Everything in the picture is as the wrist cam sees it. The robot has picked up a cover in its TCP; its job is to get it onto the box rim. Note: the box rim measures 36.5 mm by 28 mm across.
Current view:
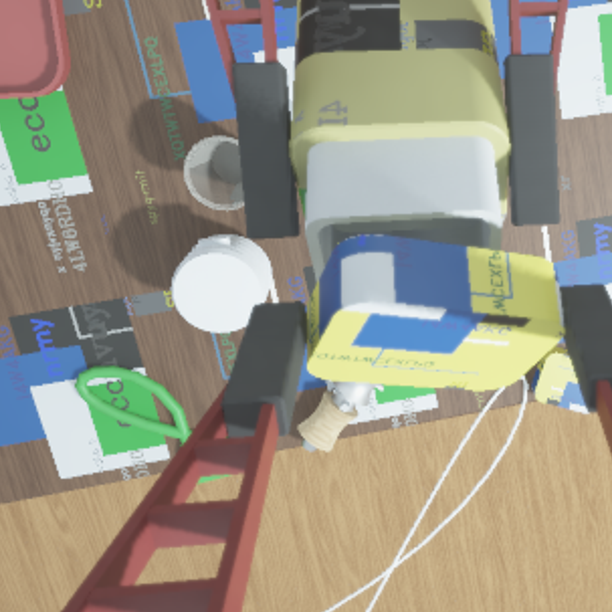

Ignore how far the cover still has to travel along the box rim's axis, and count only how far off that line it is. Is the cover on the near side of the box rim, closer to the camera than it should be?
Yes

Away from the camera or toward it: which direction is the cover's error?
Toward the camera.

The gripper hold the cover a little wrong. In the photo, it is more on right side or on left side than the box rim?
Right side

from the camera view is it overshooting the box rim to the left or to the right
to the right

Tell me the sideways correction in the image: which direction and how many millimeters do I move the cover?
Left, 4 mm

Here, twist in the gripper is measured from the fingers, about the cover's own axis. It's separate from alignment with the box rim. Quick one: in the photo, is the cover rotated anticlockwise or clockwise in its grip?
It's rotated clockwise in its grip.

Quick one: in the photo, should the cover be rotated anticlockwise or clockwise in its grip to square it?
It should be rotated anticlockwise in its grip.

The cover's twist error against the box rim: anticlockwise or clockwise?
The twist error is clockwise.

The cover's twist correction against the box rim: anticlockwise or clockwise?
The twist correction is anticlockwise.

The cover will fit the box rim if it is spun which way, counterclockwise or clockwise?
counterclockwise

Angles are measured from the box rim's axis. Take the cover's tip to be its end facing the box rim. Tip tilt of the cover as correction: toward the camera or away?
As correction, the tip should be tilted 8° away from the camera.
